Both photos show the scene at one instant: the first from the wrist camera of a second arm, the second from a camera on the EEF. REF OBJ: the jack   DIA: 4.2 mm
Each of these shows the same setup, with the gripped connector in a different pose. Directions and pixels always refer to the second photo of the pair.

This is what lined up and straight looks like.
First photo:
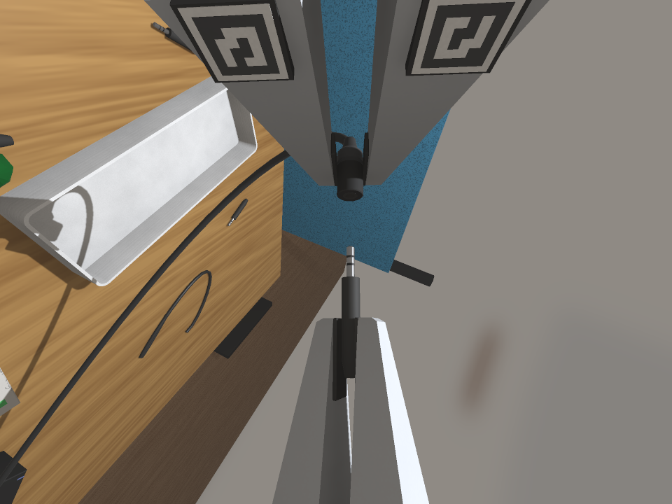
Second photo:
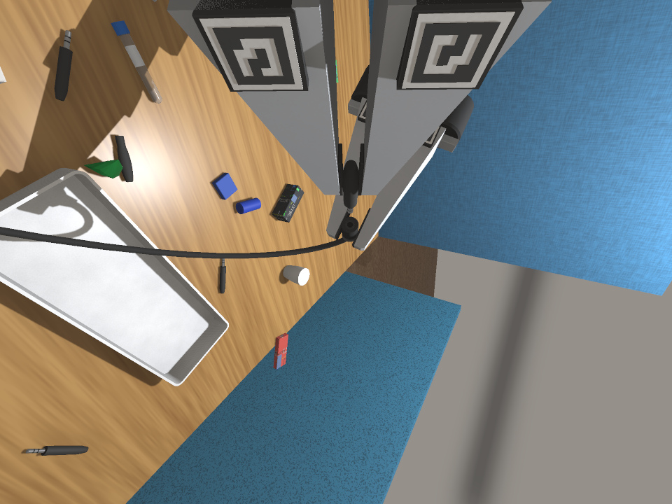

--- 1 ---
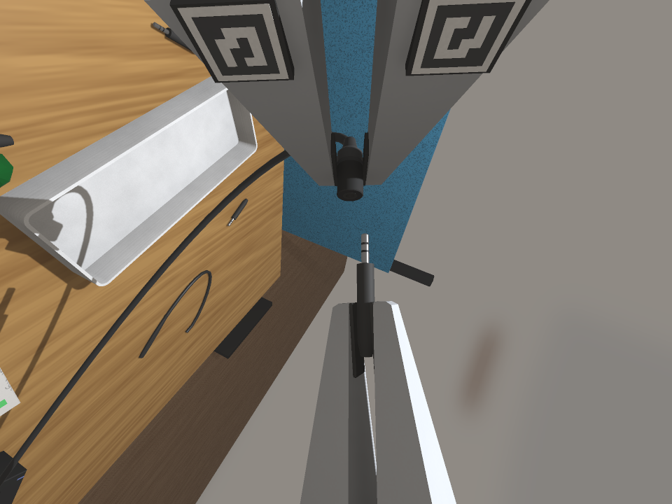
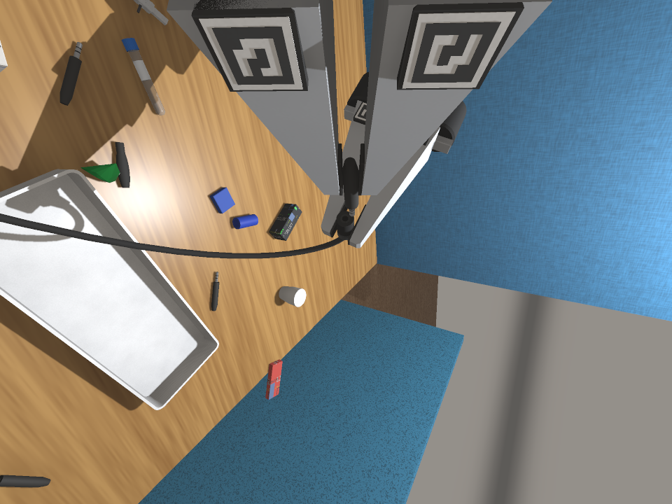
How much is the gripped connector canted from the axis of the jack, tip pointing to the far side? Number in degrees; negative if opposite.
4
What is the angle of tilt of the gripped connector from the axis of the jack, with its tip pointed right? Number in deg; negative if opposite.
2
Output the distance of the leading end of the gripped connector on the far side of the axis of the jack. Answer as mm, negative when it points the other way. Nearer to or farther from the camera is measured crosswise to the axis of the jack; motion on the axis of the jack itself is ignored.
-6.2
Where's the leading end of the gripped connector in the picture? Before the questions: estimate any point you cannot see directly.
[352, 214]
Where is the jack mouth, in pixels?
[345, 218]
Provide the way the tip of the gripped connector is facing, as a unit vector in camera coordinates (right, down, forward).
[0.07, 0.30, 0.95]
